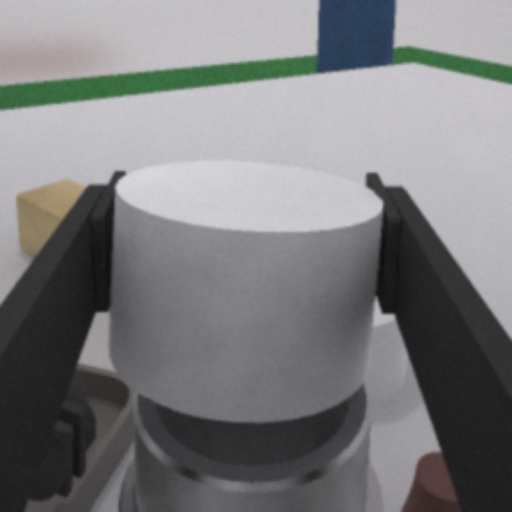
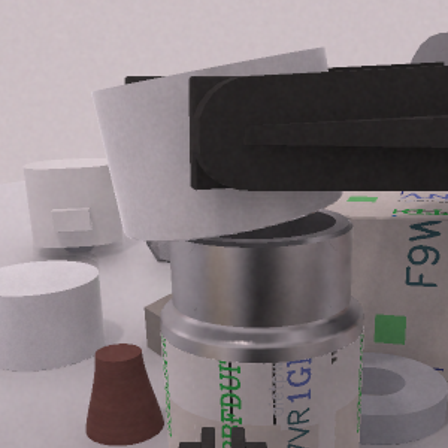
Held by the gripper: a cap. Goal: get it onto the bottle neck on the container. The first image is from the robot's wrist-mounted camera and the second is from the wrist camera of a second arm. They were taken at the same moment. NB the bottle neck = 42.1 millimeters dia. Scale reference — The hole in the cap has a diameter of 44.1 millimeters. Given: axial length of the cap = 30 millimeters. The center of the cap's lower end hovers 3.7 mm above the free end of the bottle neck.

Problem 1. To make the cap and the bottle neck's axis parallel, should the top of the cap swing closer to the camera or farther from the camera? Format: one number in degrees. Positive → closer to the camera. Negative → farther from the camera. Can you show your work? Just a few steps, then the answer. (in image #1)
Bottom at [239, 342]
20 mm back along its center line: [246, 239]
If it were straight, that would be at [239, 245]
The difference has a component of 6.9 px farther from the camera
At about 2.54 px/mm, that's 6.9 / 2.54 = 2.7 mm
Its top leans asin(2.7 / 20) = 8° that way, so its bottom points closer to the camera
Answer: +8
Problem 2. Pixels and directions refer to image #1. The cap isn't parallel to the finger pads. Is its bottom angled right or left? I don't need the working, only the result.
left
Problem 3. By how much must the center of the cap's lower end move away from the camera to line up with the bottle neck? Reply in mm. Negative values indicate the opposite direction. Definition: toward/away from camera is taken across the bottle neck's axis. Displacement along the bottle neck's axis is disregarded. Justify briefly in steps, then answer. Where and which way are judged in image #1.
Image #1: bottom at [239, 342], bottle neck at [252, 386]
Image #2: bottom at [232, 210], bottle neck at [259, 221]
Let g be the gap along the axis, d the offset away from image #1's camera, and s the offset to the right in image #1
s ≈ -2.4 mm
In image #1 it looks 7.5 mm out along the axis: 0.78 g + 0.62 d + 0.01 s = 7.5
In image #2 it looks -5.9 mm across the axis (right is positive): -0.93 d - 0.38 s = -5.9
Solving: g = 3.8 mm, d = 7.3 mm
Answer: -7.3
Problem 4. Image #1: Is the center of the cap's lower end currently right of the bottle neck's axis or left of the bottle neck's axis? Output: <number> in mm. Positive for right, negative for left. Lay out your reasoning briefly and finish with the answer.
Bottom at [239, 342], bottle neck at [252, 386]
Gap along the axis ≈ 3.7 mm
Pushed straight on, it lands at [239, 359]
Its miss has a component of 13.0 px left
Scale that way ≈ 5.42 px/mm
Offset = 13.0 / 5.42 = 2.4 mm
Answer: -2.4
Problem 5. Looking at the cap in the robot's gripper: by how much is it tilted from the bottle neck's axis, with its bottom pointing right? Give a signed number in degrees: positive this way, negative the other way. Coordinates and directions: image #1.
-3
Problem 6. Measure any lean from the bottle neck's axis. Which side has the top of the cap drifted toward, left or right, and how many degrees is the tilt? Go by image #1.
Right, 3°
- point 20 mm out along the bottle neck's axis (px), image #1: [253, 285]
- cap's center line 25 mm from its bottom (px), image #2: [211, 92]
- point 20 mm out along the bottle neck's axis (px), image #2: [258, 131]
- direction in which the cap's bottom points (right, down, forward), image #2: [0.18, 0.92, 0.34]
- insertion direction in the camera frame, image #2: [0.03, 0.94, 0.35]
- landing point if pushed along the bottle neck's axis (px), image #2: [233, 226]
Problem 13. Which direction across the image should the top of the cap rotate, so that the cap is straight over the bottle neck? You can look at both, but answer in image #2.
Right
